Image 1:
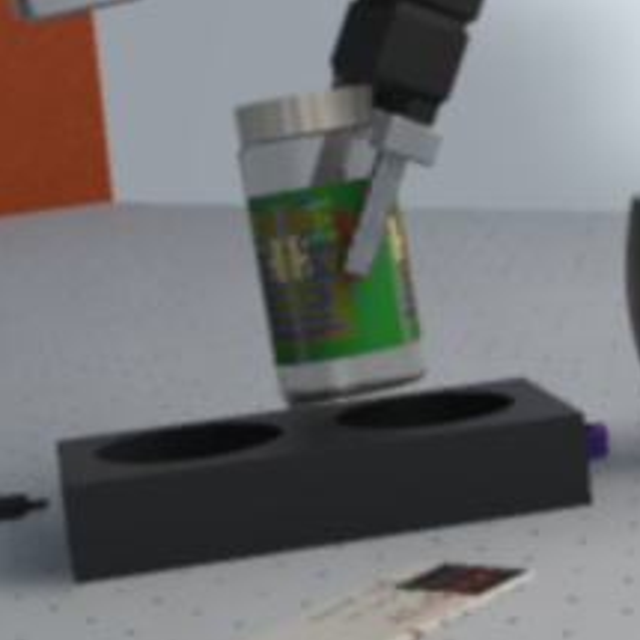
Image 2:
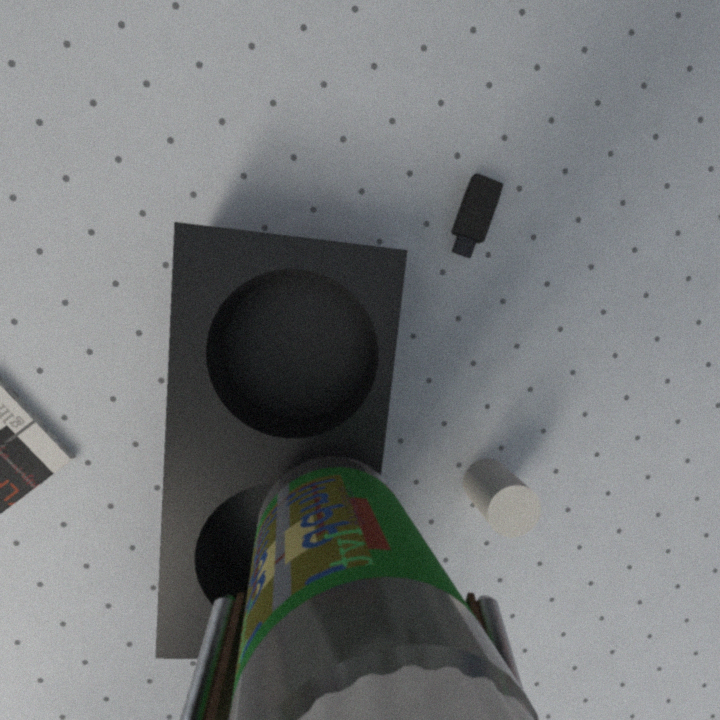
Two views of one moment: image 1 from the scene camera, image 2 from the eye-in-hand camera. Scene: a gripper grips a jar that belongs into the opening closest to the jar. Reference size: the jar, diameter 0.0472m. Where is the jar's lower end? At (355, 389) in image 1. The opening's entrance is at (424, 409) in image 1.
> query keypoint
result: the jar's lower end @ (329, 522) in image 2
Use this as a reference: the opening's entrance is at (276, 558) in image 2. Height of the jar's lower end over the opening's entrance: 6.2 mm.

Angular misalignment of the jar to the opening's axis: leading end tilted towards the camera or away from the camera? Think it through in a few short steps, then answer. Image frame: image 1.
If it were straight, the jar would be seen about 80° from end-on
It's seen about 85° from end-on
Its back end leans 85 - 80 = 5° away from the camera, so its leading end points towards the camera
Answer: towards

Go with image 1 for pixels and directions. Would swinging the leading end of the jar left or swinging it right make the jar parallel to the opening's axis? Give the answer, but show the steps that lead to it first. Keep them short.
Leading end at (355, 389)
50 mm back along its center line: (328, 235)
If it were straight, that would be at (340, 234)
The difference has a component of 12.1 px left
At about 3.18 px/mm, that's 12.1 / 3.18 = 3.8 mm
Its back end leans asin(3.8 / 50) = 4° that way, so its leading end points right
Answer: left

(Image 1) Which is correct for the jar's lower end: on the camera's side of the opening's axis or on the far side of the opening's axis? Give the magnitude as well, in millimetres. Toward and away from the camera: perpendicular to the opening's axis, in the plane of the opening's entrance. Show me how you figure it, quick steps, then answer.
Image 1: leading end at (355, 389), opening at (424, 409)
Image 2: leading end at (329, 522), opening at (276, 558)
Let g be the gap along the axis, d the offset away from image 1's camera, and s the offset to the right in image 1
s ≈ -20.9 mm
In image 1 it looks 8.5 mm out along the axis: 0.98 g + 0.18 d = 8.5
In image 2 it looks 15.2 mm across the axis (right is positive): 1.0 d - 0.08 s = 15.2
Solving: g = 6.2 mm, d = 13.5 mm
Answer: 13.5 mm to the far side
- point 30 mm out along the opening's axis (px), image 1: (415, 314)
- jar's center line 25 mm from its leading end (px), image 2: (339, 566)
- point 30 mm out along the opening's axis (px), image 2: (264, 626)
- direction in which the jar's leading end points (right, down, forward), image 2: [-0.18, -0.08, 0.98]
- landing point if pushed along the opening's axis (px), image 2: (328, 513)
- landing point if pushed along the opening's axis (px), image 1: (357, 408)
